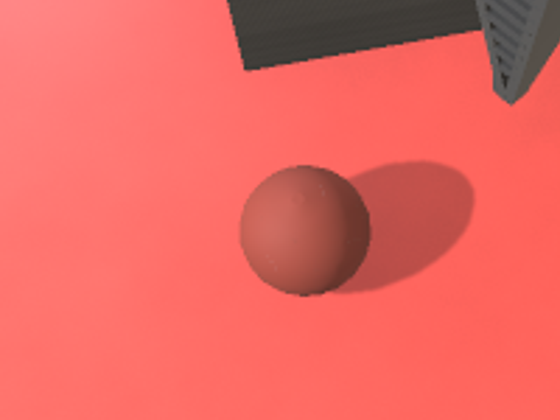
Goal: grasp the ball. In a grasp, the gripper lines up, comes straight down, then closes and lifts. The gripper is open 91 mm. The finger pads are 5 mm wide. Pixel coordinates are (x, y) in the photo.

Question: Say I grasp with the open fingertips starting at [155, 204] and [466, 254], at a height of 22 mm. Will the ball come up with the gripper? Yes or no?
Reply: Yes
